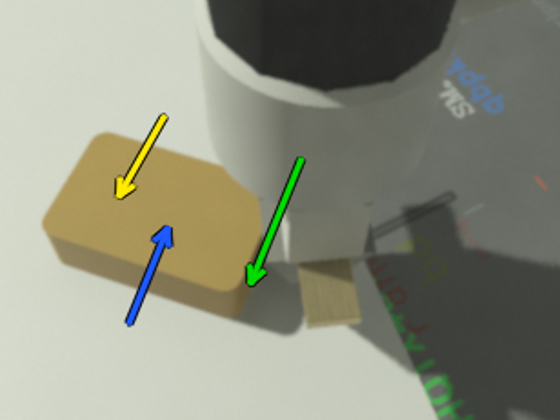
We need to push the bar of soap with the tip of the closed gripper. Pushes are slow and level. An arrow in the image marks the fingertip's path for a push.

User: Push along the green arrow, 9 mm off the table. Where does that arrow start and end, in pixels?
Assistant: From (301, 159) to (251, 282)

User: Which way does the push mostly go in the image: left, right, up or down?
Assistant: down

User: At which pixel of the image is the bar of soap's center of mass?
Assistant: (165, 222)

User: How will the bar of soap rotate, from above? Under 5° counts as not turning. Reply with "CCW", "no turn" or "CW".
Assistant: CW
